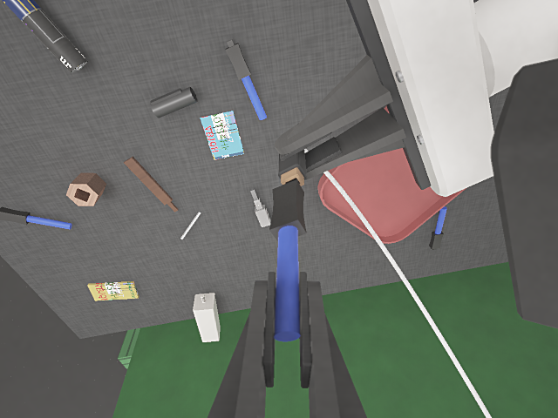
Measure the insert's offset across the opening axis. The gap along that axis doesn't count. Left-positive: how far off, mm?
2.1 mm
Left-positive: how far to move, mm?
-2.1 mm
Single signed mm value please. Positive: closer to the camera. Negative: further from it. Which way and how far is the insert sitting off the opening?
-1.0
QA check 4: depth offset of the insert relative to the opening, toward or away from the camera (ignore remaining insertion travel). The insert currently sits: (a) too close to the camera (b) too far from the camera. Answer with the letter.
b
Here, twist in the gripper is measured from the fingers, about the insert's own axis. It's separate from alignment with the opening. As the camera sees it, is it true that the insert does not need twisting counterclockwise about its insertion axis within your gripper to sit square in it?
Yes
